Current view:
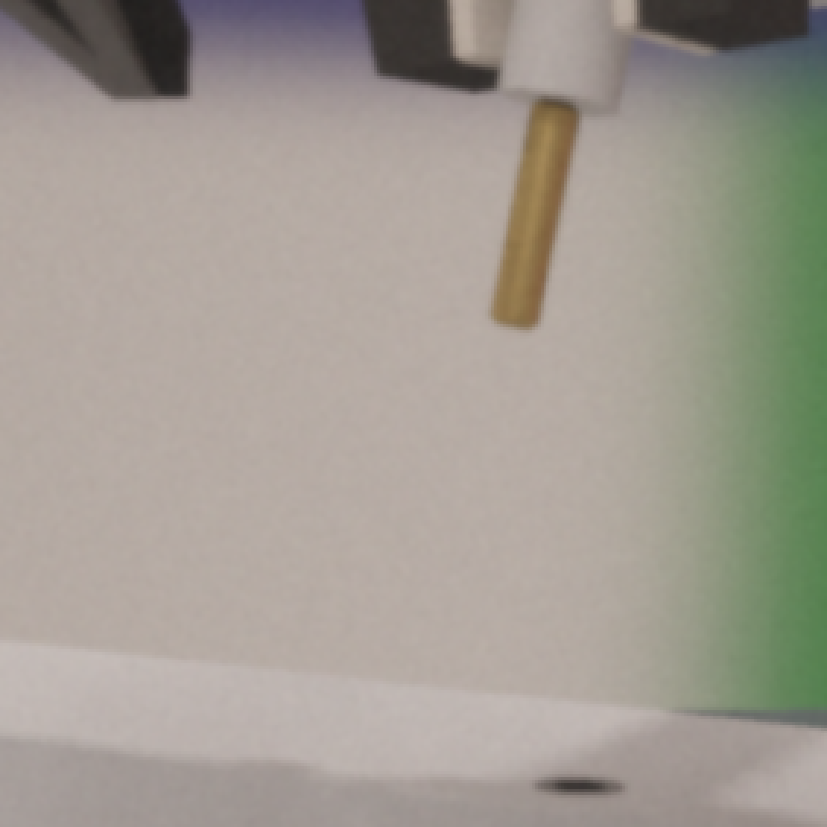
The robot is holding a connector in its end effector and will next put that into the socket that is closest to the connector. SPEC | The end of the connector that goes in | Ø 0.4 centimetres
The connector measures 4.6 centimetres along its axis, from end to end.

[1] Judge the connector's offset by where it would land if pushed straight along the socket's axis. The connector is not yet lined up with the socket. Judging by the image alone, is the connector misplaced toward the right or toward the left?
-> Toward the left
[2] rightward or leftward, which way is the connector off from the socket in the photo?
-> leftward
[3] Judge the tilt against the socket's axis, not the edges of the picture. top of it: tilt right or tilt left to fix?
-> left
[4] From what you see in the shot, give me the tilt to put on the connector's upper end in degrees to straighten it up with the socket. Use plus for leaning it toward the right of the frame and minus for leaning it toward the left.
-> -10°
